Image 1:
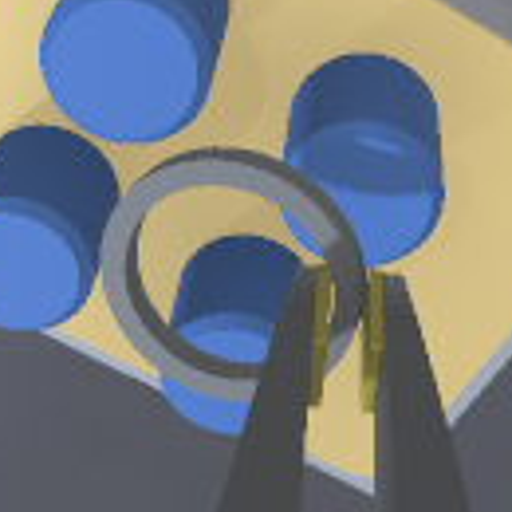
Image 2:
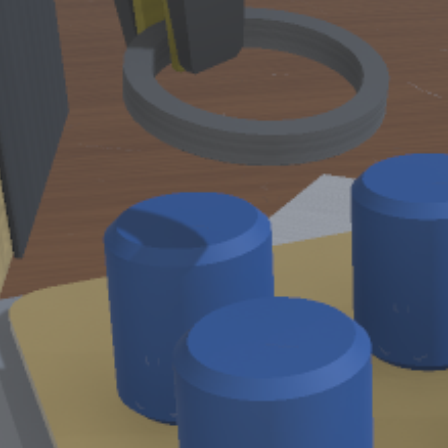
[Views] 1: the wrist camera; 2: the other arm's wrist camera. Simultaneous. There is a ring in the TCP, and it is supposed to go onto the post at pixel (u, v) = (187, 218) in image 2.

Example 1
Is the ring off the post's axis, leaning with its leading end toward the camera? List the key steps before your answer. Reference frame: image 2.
Leading end at [255, 96]
10 mm back along its center line: [260, 34]
If it were straight, that would be at [252, 29]
The difference has a component of 3.9 px toward the camera
At about 2.02 px/mm, that's 3.9 / 2.02 = 1.9 mm
Its tail end leans asin(1.9 / 10) = 11° that way, so its leading end points away from the camera
Answer: no
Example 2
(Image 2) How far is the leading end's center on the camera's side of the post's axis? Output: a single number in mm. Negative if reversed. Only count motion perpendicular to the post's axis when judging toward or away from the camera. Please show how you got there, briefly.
Image 2: leading end at [255, 96], post at [187, 218]
Image 1: leading end at [237, 271], post at [360, 202]
Let g be the gap along the axis, d the offset away from image 2's camera, and s the offset to the right in image 2
s ≈ 11.1 mm
In image 2 it looks 16.5 mm out along the axis: 0.92 g + 0.4 d - 0.01 s = 16.5
In image 1 it looks -16.9 mm across the axis (right is positive): 0.69 d - 0.72 s = -16.9
Solving: g = 23.7 mm, d = -12.9 mm
Answer: 12.9
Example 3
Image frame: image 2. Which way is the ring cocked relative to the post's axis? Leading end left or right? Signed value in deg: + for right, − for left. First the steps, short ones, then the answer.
Leading end at [255, 96]
10 mm back along its center line: [260, 34]
If it were straight, that would be at [252, 29]
The difference has a component of 7.2 px right
At about 7.24 px/mm, that's 7.2 / 7.24 = 1.0 mm
Its tail end leans asin(1.0 / 10) = 6° that way, so its leading end points left
Answer: -6
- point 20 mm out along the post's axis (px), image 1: [358, 270]
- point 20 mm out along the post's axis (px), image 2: [179, 96]
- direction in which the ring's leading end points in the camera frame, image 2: [-0.12, 0.86, 0.50]
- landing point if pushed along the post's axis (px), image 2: [262, 248]
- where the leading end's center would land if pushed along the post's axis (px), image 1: [251, 191]
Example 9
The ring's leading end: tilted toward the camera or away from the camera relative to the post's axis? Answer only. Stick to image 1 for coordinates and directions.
away
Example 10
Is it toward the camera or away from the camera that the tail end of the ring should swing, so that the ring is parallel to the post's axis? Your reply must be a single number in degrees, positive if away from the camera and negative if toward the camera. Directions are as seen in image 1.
3
